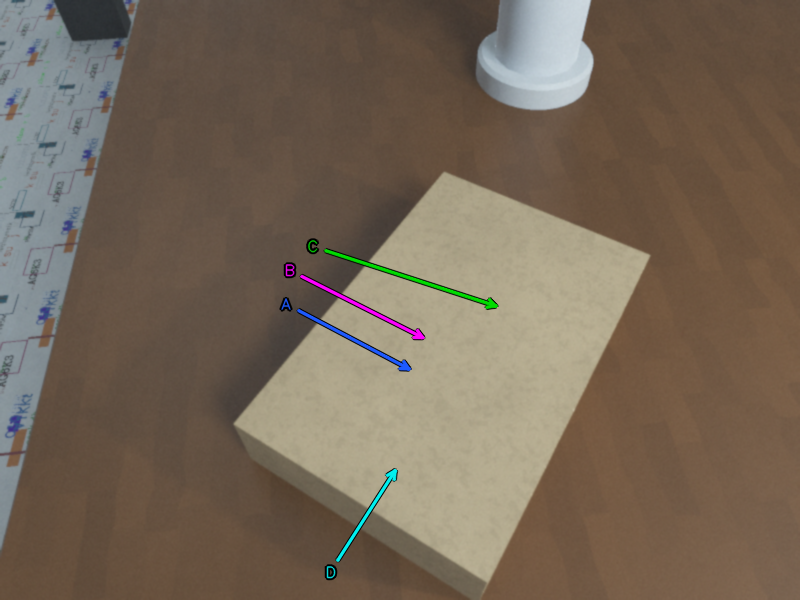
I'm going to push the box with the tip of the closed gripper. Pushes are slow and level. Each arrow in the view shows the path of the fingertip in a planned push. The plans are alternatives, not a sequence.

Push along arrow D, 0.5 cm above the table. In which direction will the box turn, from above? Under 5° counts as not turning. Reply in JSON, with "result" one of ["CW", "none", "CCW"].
{"result": "none"}

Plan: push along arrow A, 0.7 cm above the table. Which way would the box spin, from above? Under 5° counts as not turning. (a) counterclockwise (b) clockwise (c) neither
a
